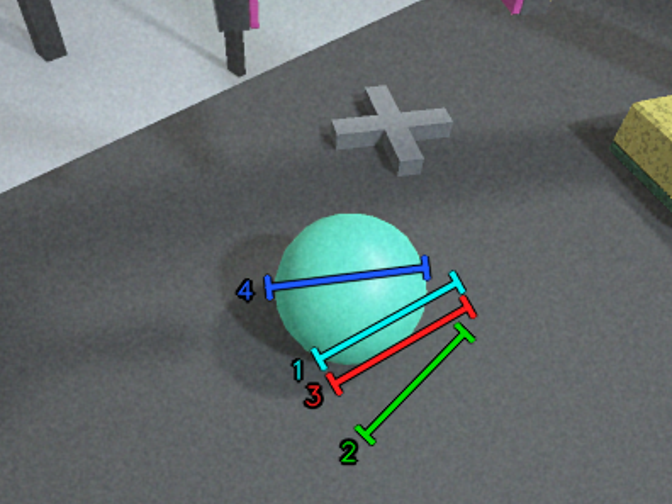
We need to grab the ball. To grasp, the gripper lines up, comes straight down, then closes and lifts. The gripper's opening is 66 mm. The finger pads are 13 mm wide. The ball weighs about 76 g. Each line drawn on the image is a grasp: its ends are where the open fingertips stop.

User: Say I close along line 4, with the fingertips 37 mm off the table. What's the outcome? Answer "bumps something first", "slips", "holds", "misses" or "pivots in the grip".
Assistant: holds
